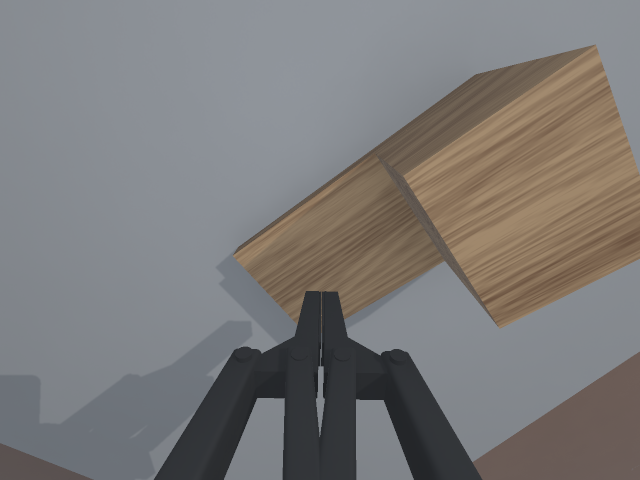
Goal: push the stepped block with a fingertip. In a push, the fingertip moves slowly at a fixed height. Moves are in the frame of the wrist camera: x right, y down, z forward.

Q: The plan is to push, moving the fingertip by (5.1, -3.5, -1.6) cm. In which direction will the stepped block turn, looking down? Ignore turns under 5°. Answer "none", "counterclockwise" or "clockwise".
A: none

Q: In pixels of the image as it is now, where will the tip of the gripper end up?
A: (471, 207)

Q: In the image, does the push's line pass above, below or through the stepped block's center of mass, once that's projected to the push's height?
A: Through it
